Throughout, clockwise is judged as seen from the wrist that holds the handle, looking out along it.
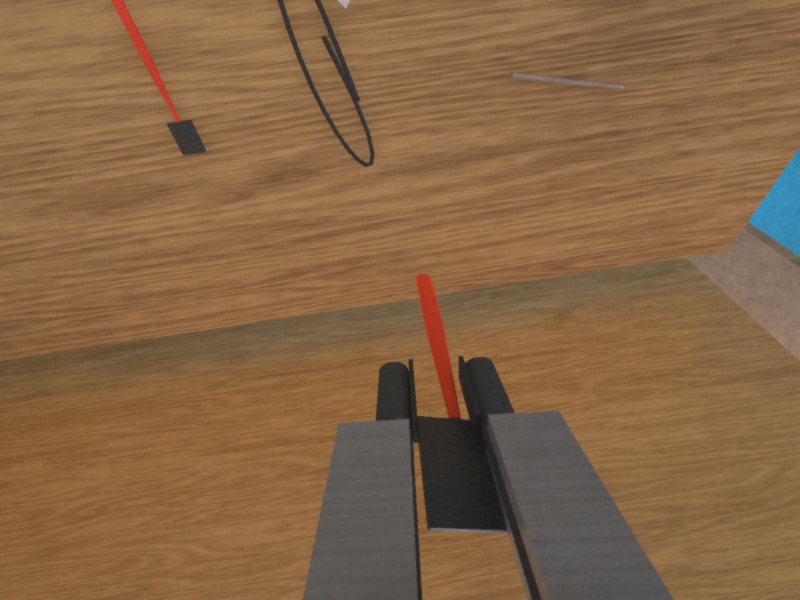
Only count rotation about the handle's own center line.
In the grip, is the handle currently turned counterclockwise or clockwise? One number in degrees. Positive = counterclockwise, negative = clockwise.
-12
